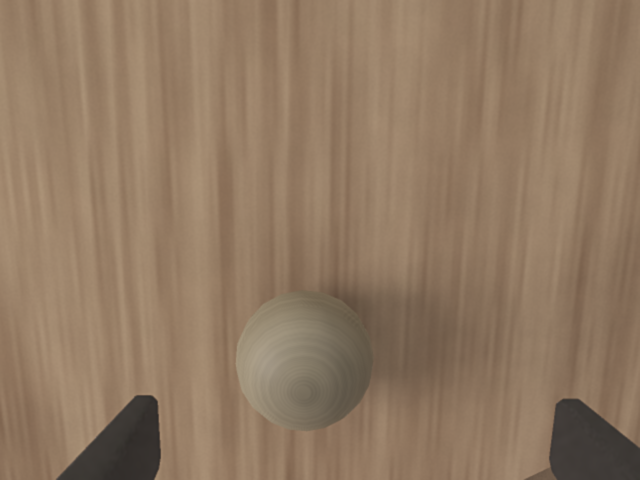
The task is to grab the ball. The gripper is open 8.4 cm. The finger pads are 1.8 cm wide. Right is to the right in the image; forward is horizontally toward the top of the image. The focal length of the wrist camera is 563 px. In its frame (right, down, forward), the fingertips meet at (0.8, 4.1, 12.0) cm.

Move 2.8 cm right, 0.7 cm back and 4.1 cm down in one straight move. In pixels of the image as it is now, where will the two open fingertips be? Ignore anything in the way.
(298, 371) and (588, 373)

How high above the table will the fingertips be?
1.4 cm

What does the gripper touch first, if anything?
The ball
